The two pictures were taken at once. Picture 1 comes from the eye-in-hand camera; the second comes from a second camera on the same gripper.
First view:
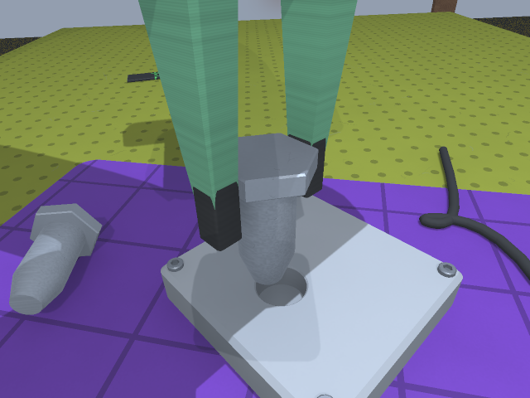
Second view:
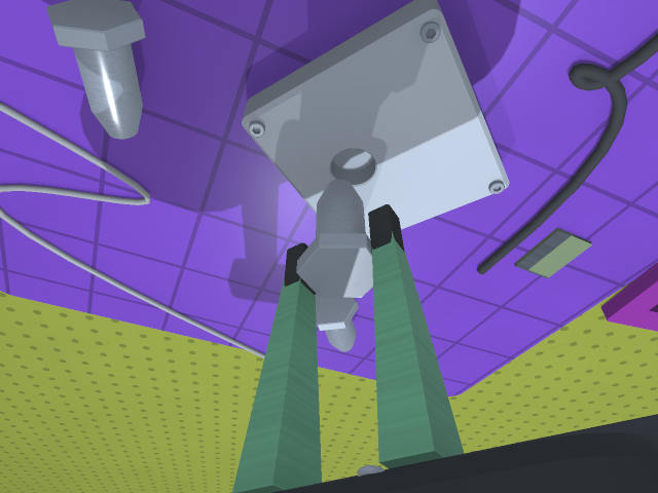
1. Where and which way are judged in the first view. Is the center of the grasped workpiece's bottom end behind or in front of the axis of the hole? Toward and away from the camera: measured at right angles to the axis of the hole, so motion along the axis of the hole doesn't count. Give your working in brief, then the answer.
The first view: tip at [267, 272], hole at [281, 284]
The second view: tip at [339, 189], hole at [353, 168]
Let g be the gap along the axis, d the offset away from the first view's camera, and s the offset to the right in the first view
s ≈ -4.8 mm
In the first view it looks 3.8 mm out along the axis: 0.67 g + 0.74 d + 0.02 s = 3.8
In the second view it looks 8.3 mm out along the axis: 0.6 g - 0.77 d + 0.22 s = 8.3
Solving: g = 10.3 mm, d = -4.1 mm
Answer: In front
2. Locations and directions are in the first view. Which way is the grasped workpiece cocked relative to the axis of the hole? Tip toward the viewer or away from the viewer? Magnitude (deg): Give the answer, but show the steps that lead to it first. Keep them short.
If it were straight, the grasped workpiece would be seen about 44° from end-on
It's seen about 45° from end-on
Its tail end leans 45 - 44 = 1° away from the viewer, so its tip points toward the viewer
Answer: 1 degree toward
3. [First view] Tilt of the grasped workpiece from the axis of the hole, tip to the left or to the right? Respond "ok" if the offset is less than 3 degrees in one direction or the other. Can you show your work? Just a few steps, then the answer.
Tip at [267, 272]
30 mm back along its center line: [265, 199]
If it were straight, that would be at [264, 200]
The difference has a component of 1.5 px to the right
At about 3.39 px/mm, that's 1.5 / 3.39 = 0.4 mm
Its tail end leans asin(0.4 / 30) = 1° that way, so its tip points to the left
Answer: ok
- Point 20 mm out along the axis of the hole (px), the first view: [280, 243]
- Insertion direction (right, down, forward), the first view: [0.03, 0.82, 0.57]
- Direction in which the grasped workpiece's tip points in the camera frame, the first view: [0.02, 0.83, 0.56]
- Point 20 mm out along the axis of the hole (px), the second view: [354, 200]
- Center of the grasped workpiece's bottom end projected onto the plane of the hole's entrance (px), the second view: [339, 173]
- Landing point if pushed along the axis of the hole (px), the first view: [268, 293]
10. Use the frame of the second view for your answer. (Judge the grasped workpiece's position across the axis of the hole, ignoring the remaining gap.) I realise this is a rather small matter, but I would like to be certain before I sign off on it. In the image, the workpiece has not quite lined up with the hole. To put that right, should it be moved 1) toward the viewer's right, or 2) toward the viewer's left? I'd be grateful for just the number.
1
